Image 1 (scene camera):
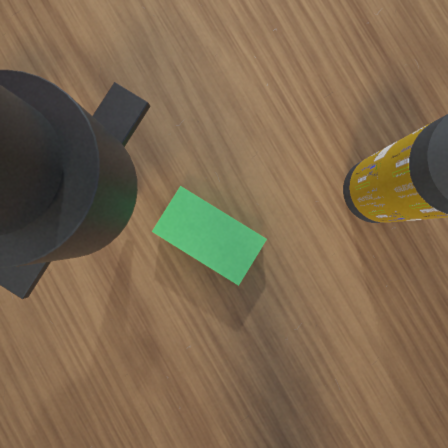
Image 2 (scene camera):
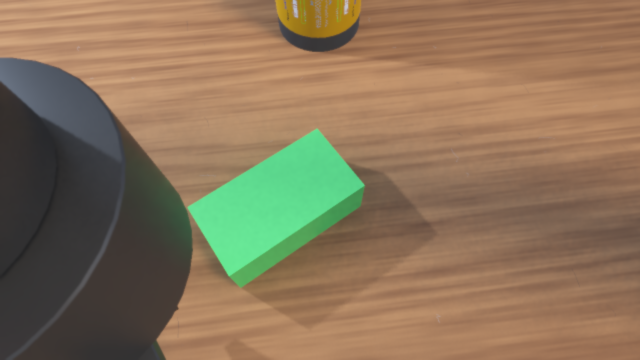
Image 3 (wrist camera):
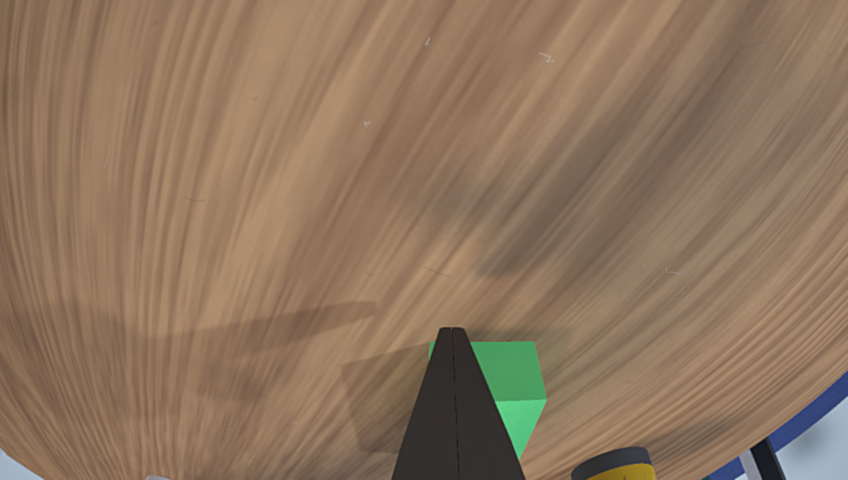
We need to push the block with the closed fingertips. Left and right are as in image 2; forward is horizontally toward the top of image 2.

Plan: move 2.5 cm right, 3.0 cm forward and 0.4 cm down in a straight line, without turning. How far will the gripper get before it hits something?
About 3.1 cm
